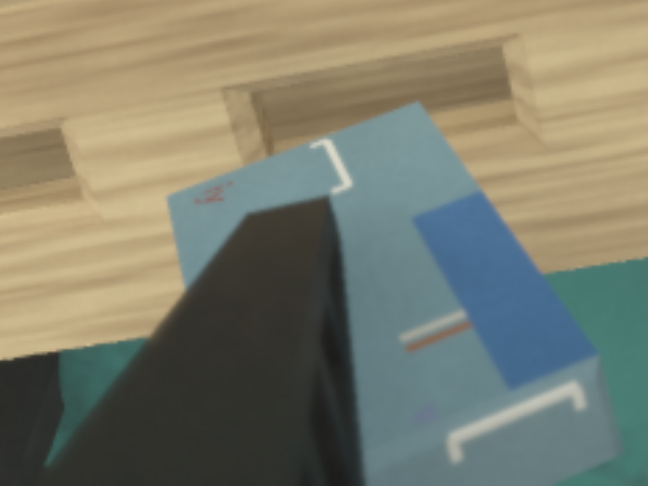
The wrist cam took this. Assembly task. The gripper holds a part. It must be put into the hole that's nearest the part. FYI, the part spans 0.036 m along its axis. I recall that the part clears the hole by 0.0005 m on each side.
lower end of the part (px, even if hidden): (303, 179)
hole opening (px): (383, 119)
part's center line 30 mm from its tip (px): (407, 419)
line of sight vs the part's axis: 30.4°
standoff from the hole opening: 6.9 mm
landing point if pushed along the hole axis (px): (309, 134)
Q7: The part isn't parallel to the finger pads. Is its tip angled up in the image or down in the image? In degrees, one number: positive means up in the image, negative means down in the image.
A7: +2.5
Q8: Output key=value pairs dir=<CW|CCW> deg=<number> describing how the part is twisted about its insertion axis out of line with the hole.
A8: dir=CCW deg=2.1
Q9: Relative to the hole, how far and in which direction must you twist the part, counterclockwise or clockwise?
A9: Twist it 2.1° clockwise.
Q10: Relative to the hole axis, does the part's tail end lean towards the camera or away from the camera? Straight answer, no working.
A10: towards
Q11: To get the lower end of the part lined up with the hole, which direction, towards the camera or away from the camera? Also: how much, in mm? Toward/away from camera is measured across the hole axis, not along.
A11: towards, 2.1 mm
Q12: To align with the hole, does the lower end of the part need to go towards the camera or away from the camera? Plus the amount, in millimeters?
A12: towards, 2.1 mm
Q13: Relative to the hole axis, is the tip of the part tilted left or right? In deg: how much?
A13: left, 15.6°
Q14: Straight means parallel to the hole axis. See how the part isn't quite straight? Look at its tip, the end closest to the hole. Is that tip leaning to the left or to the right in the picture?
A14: Left
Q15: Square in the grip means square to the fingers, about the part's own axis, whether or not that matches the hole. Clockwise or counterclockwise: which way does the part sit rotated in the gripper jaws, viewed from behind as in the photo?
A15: Counterclockwise
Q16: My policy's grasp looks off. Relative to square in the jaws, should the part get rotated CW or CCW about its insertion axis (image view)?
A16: CW
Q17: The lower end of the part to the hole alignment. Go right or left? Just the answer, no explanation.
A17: right
